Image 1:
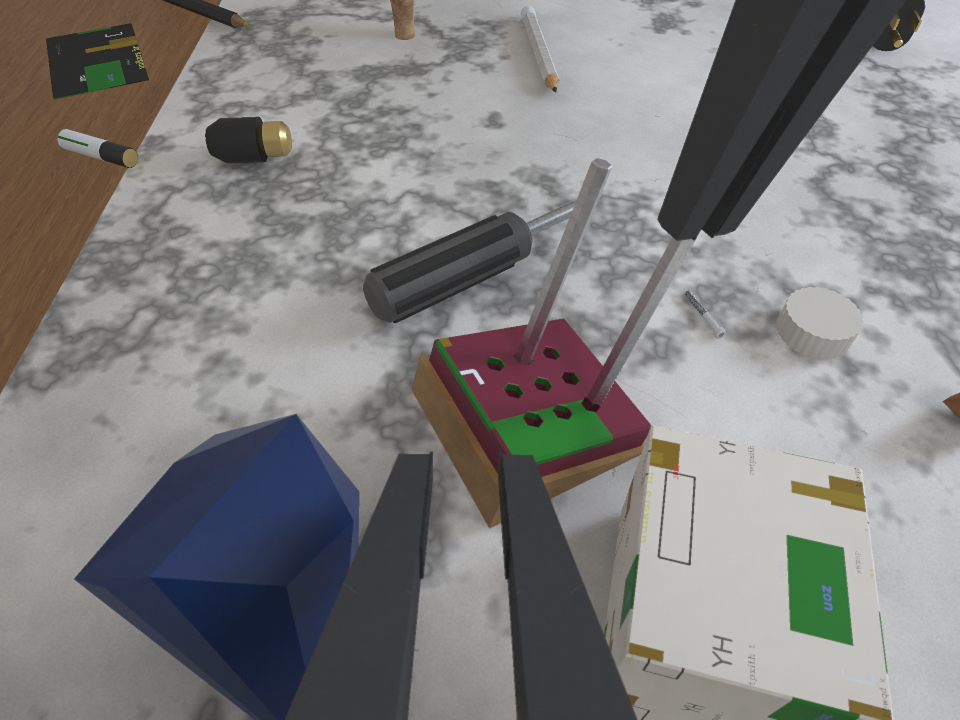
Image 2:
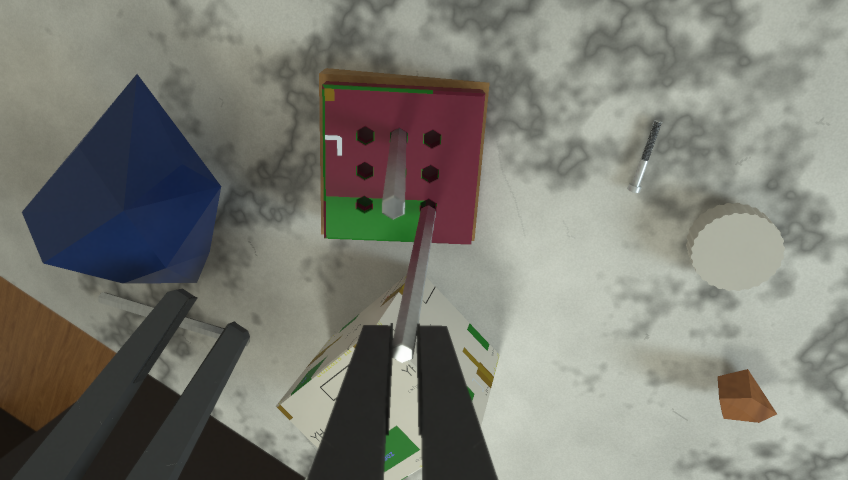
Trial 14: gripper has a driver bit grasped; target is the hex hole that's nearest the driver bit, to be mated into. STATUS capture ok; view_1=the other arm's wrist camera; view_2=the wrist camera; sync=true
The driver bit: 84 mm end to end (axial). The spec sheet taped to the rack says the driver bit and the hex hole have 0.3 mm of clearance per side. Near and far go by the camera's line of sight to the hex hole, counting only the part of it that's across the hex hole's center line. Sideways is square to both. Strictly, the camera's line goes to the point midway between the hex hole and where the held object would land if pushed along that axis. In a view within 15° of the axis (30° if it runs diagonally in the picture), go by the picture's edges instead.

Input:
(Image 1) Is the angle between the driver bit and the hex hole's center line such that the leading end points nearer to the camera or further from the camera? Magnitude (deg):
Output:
8 degrees further
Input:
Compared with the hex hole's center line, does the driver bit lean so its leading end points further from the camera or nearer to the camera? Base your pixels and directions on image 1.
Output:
Further
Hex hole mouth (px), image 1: (590, 404)
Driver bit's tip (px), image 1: (595, 398)
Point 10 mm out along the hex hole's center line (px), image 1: (601, 384)
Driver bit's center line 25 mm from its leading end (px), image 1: (621, 351)
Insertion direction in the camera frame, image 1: [-0.25, 0.71, 0.65]
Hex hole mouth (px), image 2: (428, 207)
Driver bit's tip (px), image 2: (428, 212)
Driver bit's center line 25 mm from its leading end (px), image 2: (422, 242)
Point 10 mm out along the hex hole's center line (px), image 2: (428, 216)
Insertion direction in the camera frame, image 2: [-0.02, -0.38, 0.92]
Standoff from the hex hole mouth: 3.8 mm
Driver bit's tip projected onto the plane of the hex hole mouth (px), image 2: (428, 209)
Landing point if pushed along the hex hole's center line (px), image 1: (591, 405)
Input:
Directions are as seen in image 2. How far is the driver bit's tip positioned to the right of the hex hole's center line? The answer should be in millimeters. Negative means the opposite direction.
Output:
-0.1
